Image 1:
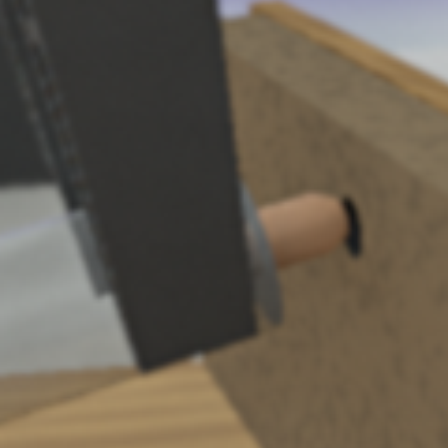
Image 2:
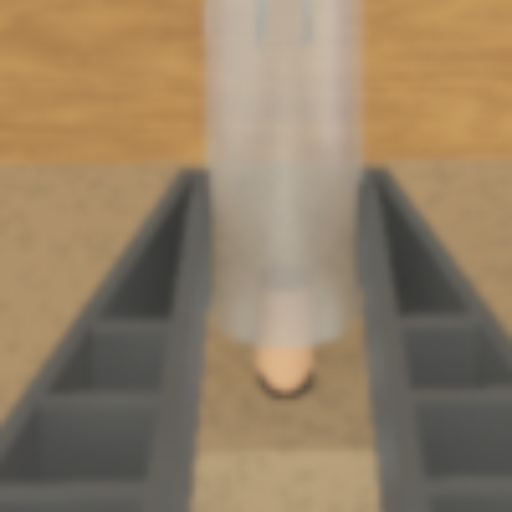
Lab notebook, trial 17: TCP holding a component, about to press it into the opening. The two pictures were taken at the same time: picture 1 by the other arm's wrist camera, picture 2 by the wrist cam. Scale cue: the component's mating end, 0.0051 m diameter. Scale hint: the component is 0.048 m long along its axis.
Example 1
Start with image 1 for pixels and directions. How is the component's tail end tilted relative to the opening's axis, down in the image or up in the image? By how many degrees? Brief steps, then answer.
Leading end at (340, 216)
20 mm back along its center line: (113, 291)
If it were straight, that would be at (106, 249)
The difference has a component of 43.0 px down in the image
At about 12.62 px/mm, that's 43.0 / 12.62 = 3.4 mm
Its tail end leans asin(3.4 / 20) = 10° that way, so its leading end points up in the image
So: Down, 10°

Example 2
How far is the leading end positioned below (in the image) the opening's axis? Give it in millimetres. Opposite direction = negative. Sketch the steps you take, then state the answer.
Leading end at (340, 216), opening at (351, 227)
Gap along the axis ≈ 1.0 mm
Pushed straight in, it lands at (350, 215)
Its miss has a component of 12.6 px up in the image
Scale that way ≈ 12.12 px/mm
Offset = 12.6 / 12.12 = 1.0 mm
So: -1.0

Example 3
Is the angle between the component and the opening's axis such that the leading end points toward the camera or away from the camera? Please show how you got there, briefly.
If it were straight, the component would be seen about 71° from end-on
It's seen about 75° from end-on
Its tail end leans 75 - 71 = 4° away from the camera, so its leading end points toward the camera
So: Toward

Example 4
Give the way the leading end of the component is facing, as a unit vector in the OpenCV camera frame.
[0.94, -0.27, 0.21]

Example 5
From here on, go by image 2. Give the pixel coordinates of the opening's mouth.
(286, 378)

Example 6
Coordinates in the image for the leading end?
(285, 380)

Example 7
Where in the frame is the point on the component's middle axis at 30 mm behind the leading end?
(283, 88)

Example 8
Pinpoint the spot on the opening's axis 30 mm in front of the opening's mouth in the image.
(284, 121)

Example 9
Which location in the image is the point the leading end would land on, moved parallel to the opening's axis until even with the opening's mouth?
(285, 387)
